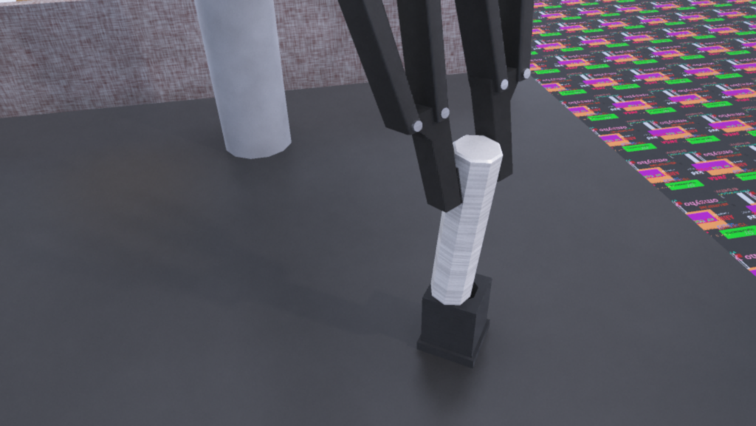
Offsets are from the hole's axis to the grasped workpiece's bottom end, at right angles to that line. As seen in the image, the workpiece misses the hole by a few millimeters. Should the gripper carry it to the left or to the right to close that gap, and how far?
To the right, 4.5 mm
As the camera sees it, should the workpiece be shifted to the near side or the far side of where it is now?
the far side
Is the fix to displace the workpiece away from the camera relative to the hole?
Yes
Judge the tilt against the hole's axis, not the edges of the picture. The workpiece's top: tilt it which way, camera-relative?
Away from the camera.
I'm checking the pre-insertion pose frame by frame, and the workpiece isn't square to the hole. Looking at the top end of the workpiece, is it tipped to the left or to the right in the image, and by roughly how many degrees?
To the right, about 4.6°
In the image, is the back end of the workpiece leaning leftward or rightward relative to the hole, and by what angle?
Rightward, 4.6°
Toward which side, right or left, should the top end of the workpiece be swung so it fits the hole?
left
